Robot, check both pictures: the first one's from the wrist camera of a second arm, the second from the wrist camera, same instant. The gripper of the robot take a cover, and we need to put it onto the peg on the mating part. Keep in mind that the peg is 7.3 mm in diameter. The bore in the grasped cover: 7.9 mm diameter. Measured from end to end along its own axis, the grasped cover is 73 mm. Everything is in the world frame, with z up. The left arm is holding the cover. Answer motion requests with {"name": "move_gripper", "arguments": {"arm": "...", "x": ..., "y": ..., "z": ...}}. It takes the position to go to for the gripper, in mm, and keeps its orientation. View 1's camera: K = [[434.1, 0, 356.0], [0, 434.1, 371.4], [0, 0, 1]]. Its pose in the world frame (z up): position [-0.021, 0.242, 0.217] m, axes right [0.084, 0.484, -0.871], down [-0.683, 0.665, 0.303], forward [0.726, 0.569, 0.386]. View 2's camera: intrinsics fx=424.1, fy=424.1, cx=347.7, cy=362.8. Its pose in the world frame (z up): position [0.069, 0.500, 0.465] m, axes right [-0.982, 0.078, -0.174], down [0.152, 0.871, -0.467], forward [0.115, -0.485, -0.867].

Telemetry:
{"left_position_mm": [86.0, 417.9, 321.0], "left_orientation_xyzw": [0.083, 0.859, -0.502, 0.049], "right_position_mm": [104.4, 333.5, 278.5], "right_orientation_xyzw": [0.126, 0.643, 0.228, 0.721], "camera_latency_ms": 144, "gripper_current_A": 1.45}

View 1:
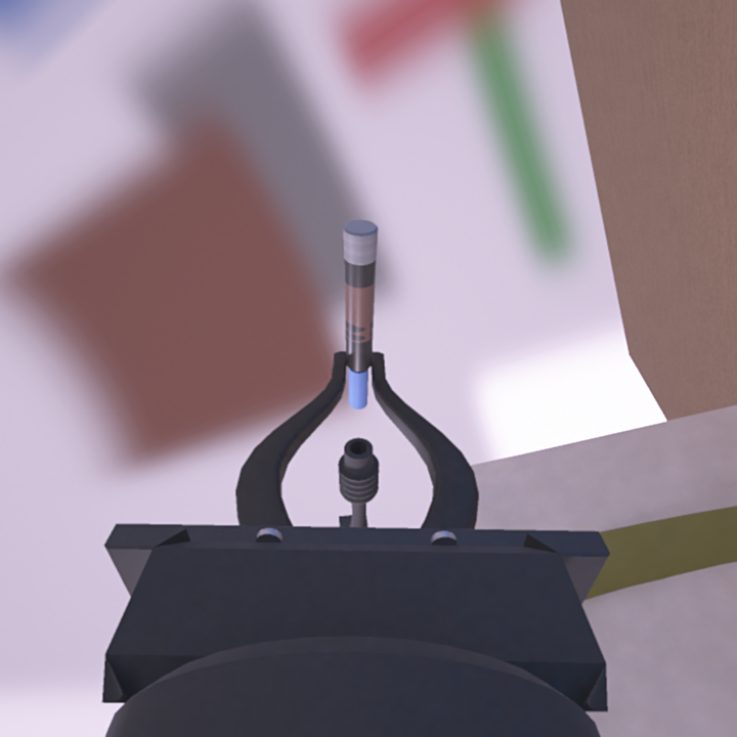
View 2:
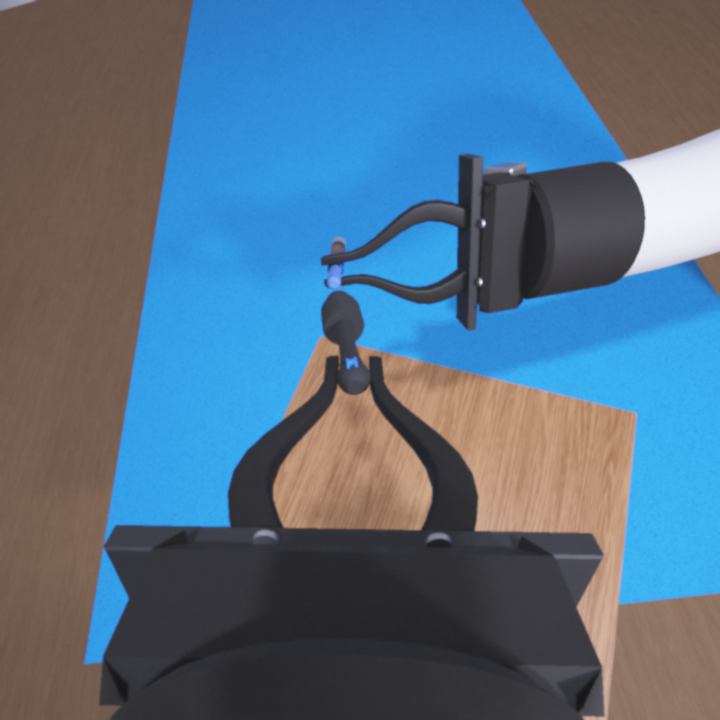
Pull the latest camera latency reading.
144 ms
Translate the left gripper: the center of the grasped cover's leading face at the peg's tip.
{"name": "move_gripper", "arguments": {"arm": "left", "x": 89.4, "y": 397.0, "z": 309.9}}
